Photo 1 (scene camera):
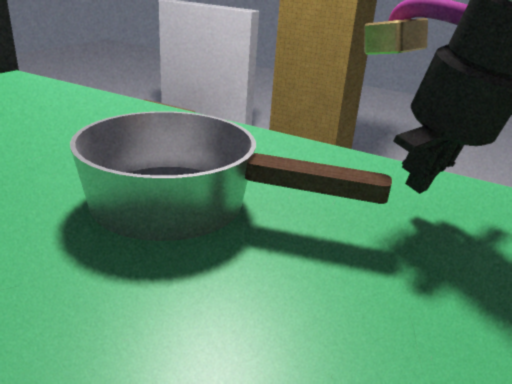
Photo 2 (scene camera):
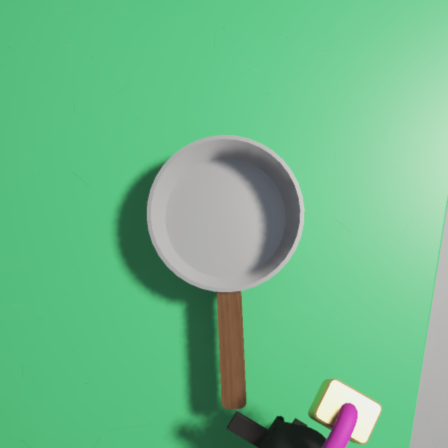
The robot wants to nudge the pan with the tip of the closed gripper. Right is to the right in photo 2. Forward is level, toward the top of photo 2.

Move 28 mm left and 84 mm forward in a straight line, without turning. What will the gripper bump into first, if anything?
The pan
